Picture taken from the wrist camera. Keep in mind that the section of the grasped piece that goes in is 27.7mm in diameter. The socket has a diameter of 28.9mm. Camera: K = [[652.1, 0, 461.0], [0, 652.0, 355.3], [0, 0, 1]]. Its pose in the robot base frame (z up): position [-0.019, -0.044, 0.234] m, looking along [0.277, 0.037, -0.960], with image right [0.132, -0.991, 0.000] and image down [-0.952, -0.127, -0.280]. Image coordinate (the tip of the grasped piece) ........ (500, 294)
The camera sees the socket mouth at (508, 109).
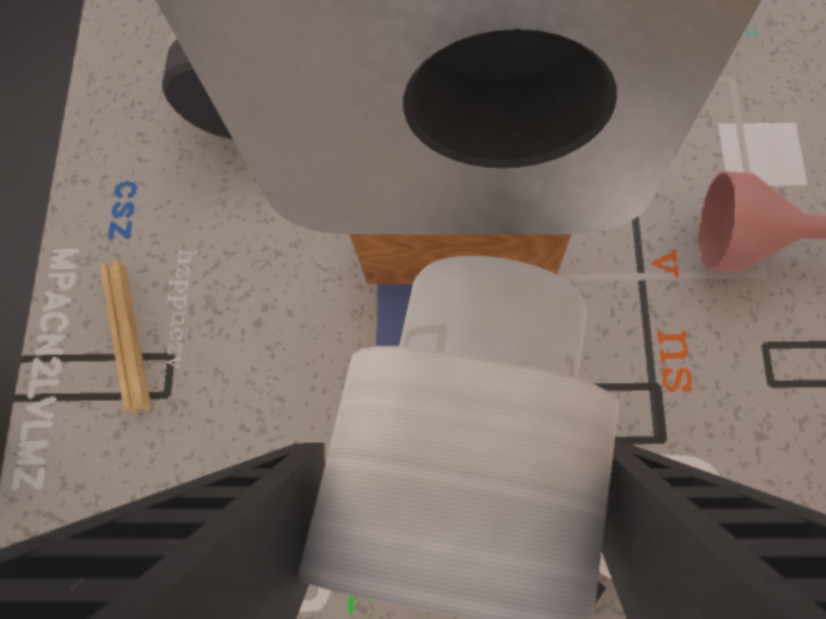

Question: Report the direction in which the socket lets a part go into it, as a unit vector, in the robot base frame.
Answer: [0.99, 0.13, 0.00]
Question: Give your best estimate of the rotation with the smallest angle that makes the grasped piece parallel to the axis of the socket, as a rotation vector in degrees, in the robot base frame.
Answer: [0, -1, 11]
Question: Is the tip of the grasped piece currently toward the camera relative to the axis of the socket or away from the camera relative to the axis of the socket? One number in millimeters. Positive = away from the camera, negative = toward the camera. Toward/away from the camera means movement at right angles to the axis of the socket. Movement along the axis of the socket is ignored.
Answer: 16
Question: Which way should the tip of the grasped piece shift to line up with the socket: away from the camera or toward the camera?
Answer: Toward
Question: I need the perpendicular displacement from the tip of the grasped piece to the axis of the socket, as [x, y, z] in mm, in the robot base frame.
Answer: [0.1, -0.7, 16.0]
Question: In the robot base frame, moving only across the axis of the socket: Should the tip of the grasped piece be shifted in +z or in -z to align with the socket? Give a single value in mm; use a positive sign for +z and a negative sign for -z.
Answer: 16
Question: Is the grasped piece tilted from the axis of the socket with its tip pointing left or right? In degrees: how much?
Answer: Right, 10 deg
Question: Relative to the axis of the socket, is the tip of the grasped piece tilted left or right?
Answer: Right
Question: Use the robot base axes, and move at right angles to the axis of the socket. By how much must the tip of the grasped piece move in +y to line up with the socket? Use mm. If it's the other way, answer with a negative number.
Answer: -1
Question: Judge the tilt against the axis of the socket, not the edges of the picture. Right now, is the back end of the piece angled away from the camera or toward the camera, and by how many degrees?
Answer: Toward the camera, 2 degrees
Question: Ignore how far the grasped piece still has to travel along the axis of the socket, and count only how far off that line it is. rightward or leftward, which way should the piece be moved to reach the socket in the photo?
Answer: rightward
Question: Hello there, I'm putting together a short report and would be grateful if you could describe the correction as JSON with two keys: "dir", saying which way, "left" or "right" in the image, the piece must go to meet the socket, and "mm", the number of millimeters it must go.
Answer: {"dir": "right", "mm": 2}
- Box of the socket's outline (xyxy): [409, 36, 609, 164]
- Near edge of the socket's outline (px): (508, 35)
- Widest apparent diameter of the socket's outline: 200 px
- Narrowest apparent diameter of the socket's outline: 129 px
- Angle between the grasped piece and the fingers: 64 deg
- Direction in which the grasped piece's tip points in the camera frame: [0.18, -0.94, 0.29]
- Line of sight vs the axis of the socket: 53 deg
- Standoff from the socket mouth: 23 mm
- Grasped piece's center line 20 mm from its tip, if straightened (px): (502, 417)
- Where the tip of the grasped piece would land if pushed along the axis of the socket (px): (498, 170)
